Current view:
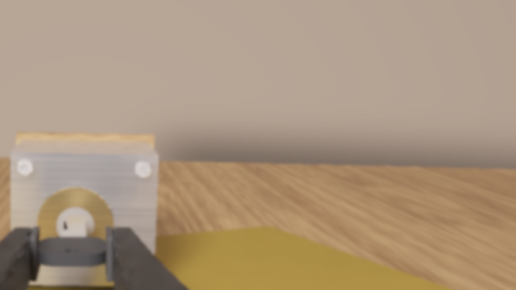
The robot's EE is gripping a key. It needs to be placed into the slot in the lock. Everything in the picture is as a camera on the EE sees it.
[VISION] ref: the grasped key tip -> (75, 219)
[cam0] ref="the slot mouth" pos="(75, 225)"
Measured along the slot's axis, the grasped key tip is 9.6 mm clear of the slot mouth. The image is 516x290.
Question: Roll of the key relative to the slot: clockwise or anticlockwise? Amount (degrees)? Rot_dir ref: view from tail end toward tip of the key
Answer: anticlockwise, 1.1 degrees
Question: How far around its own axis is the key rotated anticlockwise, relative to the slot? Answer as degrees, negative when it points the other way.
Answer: 1.1
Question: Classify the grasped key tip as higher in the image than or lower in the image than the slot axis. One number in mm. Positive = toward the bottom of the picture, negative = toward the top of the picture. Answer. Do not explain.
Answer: -4.6
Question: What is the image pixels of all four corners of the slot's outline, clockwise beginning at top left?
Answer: (63, 221), (86, 221), (86, 230), (63, 229)
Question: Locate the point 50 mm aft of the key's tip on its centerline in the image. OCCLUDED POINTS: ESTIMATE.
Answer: (71, 259)
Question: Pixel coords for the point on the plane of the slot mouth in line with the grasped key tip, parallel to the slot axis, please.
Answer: (75, 213)
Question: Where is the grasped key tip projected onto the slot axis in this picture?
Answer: (74, 232)
